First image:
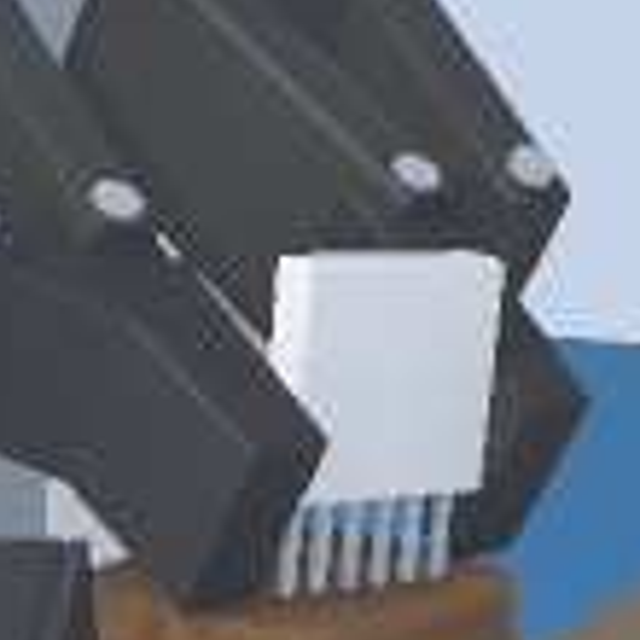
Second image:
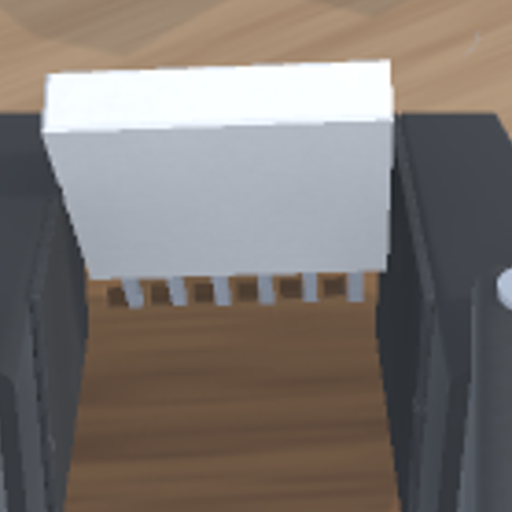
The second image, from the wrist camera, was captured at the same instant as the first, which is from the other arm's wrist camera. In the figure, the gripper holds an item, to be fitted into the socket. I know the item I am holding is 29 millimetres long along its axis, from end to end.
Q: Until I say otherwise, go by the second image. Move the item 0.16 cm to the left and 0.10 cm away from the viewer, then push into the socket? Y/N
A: No. Tilt the item's back end 4 degrees to the right and 4 degrees toward the viewer, pivoting on its lower end. Twist it 3 degrees anticlockwise, as seen from its back end. Then make that move, and guide it straight in.
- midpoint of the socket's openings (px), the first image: [382, 592]
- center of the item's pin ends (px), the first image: [361, 584]
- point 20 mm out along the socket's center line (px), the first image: [382, 371]
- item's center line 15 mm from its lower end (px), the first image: [378, 419]
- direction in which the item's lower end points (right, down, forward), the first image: [-0.11, 0.95, 0.31]
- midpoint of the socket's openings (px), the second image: [225, 290]
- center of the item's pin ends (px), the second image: [245, 298]
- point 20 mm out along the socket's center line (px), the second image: [224, 179]
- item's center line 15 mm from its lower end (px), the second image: [232, 206]
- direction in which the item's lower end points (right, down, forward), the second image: [0.07, 0.48, 0.88]
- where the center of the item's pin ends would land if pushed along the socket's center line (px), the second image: [245, 302]
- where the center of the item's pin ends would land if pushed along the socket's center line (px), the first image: [361, 593]

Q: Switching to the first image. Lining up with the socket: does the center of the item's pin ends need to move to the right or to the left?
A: right

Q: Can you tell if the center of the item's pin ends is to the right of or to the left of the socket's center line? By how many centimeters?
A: 0.19 cm left
